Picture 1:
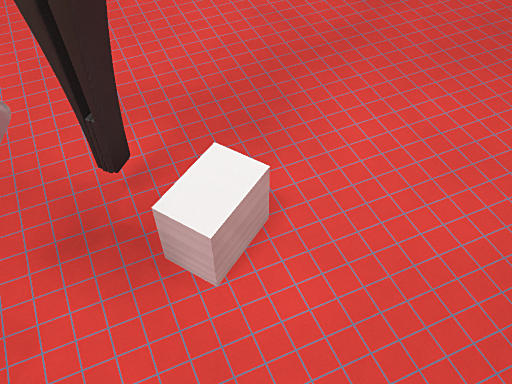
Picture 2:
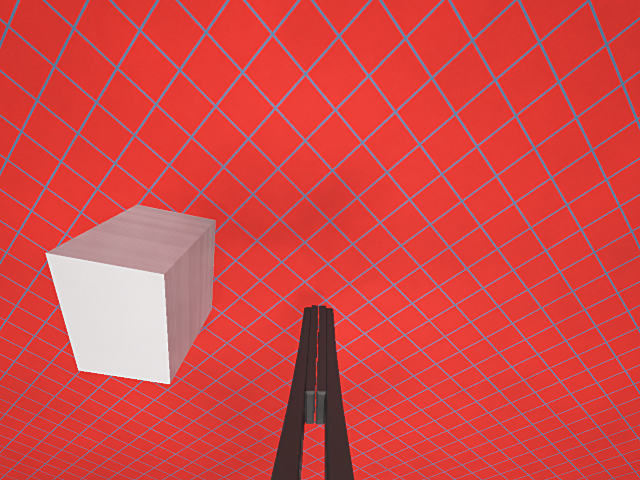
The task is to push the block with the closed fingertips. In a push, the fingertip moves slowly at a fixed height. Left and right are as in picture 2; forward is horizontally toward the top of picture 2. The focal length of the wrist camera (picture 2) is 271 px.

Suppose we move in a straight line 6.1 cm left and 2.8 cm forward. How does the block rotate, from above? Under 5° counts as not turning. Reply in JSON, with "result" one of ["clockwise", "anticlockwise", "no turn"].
{"result": "anticlockwise"}

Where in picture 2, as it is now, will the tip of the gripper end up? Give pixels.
(115, 246)

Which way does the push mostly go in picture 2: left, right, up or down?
left

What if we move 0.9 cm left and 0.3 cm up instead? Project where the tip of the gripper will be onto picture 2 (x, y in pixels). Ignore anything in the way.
(292, 324)
